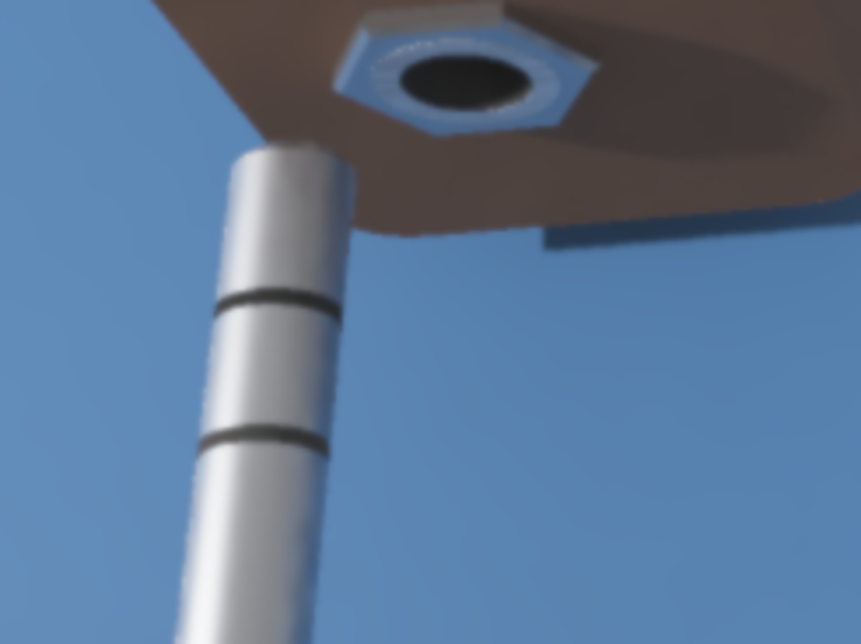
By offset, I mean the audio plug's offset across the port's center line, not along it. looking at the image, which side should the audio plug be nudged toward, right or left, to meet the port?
right
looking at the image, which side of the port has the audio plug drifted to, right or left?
left
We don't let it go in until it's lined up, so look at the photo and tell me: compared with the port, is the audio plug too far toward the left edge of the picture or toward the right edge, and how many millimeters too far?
Toward the left edge, 8.4 mm
